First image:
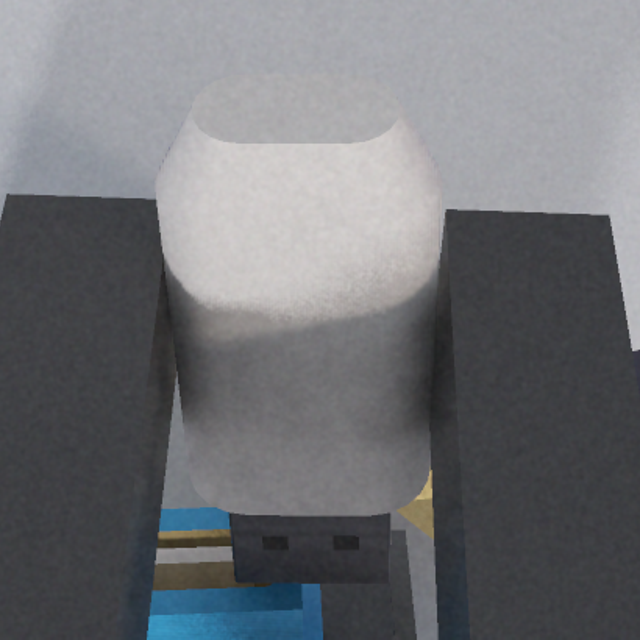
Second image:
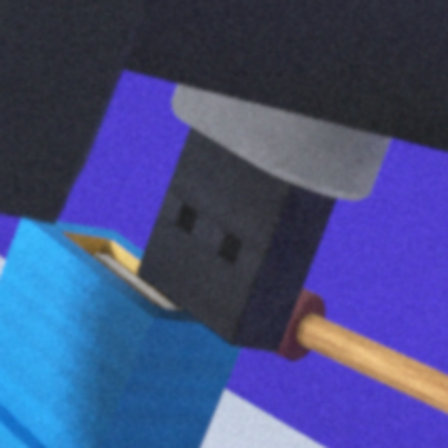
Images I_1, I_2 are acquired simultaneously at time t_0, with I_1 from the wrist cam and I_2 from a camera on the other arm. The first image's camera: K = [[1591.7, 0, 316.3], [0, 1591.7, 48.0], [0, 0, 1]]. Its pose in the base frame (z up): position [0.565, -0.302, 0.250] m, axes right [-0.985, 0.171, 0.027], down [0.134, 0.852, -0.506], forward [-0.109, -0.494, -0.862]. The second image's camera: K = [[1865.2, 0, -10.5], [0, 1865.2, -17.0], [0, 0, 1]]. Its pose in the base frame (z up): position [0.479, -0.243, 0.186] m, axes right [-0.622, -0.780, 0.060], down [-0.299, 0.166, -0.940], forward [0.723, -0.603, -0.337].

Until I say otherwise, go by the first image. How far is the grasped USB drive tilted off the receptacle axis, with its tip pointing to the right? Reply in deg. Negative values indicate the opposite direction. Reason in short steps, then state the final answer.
Tip at (312,559)
30 mm back along its center line: (303,303)
If it were straight, that would be at (317,304)
The difference has a component of 13.8 px to the left
At about 15.08 px/mm, that's 13.8 / 15.08 = 0.9 mm
Its rear end leans asin(0.9 / 30) = 2° that way, so its tip points to the right
Answer: 2
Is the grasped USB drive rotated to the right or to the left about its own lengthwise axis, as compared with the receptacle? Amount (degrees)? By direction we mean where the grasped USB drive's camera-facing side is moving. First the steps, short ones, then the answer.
Across its tip, its midline runs from (236,558) to (389,560)
Matched to the receptacle, that would run from (236,563) to (389,555)
So it's rolled about 4° to the left
Answer: left, 4 deg
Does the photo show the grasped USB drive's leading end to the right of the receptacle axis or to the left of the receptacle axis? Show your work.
Tip at (312,559), receptacle at (193,559)
Gap along the axis ≈ 1.2 mm
Pushed straight in, it lands at (312,568)
Its miss has a component of 119.4 px to the right
Scale that way ≈ 12.69 px/mm
Offset = 119.4 / 12.69 = 9.4 mm
Answer: right
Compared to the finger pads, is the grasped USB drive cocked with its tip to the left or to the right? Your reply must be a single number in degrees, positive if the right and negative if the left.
3
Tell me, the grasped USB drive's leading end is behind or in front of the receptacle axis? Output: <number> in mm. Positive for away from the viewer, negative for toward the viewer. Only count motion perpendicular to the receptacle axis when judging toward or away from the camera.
-1.2
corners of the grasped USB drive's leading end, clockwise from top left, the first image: (238,533), (389,534), (390,585), (234,584)
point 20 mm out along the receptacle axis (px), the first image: (182,400)
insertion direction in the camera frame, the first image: [-0.01, 0.77, 0.64]
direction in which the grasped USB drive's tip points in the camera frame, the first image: [0.02, 0.77, 0.64]
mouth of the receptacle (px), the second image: (132,271)
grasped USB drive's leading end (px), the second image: (204,313)
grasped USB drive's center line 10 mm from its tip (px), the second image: (254,180)
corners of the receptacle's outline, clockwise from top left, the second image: (58,230), (110,238), (210,314), (157,307)
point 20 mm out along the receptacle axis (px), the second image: (231,22)
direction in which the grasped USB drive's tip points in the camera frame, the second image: [-0.33, 0.94, 0.12]
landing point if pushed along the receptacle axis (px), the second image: (197,328)
